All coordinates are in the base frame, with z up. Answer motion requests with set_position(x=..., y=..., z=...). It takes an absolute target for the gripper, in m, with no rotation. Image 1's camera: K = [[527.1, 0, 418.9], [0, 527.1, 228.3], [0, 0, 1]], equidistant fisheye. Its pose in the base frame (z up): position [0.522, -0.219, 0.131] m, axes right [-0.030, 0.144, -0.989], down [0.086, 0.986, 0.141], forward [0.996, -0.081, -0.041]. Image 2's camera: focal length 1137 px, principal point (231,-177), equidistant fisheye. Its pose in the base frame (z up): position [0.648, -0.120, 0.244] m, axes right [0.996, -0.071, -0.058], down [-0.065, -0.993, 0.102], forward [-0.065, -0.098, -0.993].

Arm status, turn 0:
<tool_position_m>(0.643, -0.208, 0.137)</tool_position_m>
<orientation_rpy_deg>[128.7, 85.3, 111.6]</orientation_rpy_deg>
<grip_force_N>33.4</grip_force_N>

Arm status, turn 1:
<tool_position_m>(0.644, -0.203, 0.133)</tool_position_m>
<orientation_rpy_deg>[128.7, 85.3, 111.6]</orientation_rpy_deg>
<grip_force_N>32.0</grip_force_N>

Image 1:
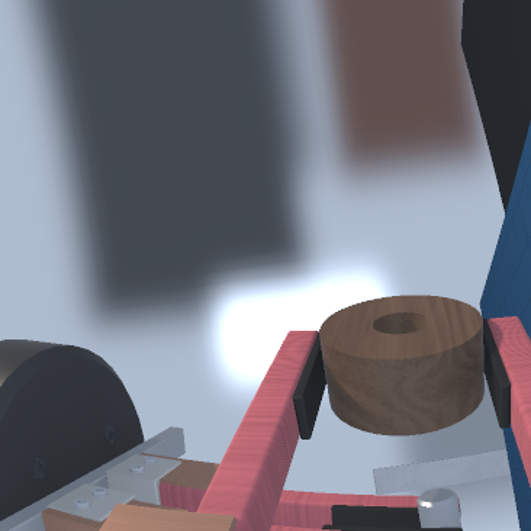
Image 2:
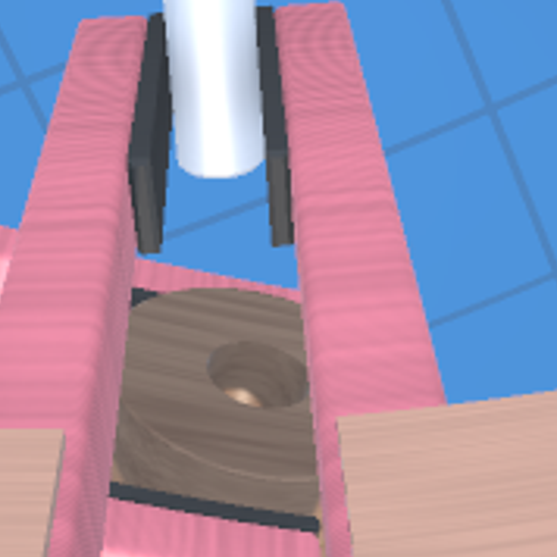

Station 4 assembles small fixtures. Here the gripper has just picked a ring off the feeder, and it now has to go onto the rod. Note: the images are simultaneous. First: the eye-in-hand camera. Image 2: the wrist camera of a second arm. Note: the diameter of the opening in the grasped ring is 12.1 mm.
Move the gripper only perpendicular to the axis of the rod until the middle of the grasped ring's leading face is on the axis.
set_position(x=0.641, y=-0.203, z=0.130)
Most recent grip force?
32.0 N
